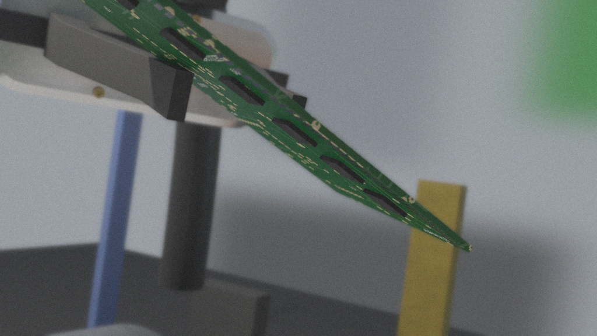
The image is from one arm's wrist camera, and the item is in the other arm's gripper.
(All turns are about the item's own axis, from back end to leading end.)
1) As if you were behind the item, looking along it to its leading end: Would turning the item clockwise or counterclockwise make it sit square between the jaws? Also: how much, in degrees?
Clockwise, 25 deg
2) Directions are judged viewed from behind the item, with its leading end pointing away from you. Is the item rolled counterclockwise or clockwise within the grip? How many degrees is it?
Counterclockwise, 25 deg
